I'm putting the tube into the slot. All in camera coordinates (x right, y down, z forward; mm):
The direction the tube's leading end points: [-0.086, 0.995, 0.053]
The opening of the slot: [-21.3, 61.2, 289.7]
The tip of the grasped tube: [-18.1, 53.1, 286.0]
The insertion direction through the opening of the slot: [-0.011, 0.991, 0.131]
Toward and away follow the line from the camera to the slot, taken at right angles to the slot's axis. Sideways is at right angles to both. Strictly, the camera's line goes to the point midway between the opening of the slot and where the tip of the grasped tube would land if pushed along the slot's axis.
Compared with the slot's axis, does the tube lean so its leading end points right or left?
left
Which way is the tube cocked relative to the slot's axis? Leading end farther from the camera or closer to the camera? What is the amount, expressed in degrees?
4 degrees closer
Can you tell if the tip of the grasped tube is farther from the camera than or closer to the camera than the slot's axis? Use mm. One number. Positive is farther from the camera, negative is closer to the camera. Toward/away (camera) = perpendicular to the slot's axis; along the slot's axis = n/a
-2.8
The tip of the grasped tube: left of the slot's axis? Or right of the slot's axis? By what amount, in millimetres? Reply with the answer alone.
3.0 mm right
